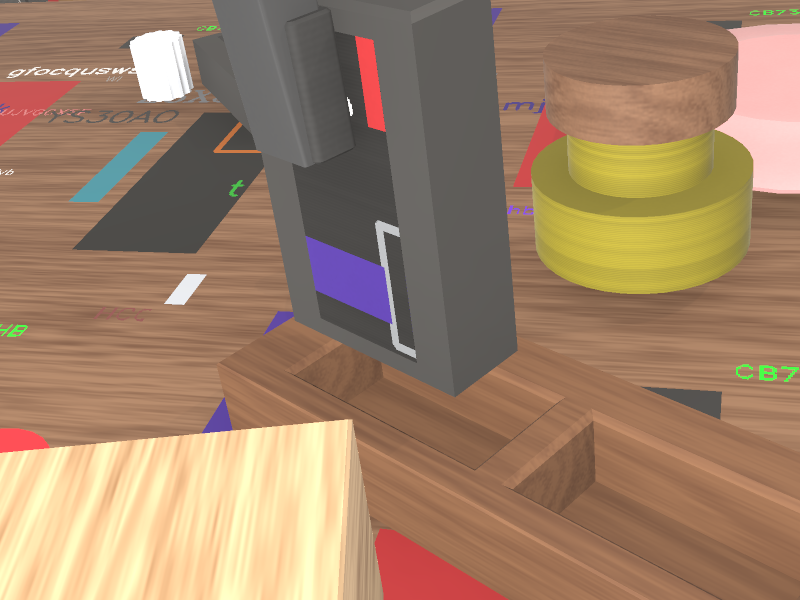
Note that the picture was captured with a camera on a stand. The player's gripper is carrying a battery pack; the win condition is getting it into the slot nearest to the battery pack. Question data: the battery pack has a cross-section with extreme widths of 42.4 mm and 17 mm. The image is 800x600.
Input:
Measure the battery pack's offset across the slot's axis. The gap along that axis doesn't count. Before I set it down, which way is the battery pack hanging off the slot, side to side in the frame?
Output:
Left
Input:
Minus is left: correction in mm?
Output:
2.0 mm
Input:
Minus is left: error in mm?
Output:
-2.0 mm
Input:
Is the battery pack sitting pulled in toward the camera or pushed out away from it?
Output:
Pushed out away from the camera, 1.2 mm.
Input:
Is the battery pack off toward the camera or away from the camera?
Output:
away from the camera
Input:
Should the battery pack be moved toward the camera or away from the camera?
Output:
toward the camera
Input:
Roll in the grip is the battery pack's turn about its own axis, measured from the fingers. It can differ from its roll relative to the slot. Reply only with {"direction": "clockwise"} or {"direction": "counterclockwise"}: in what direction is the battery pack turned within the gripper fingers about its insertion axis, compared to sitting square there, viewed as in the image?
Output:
{"direction": "counterclockwise"}
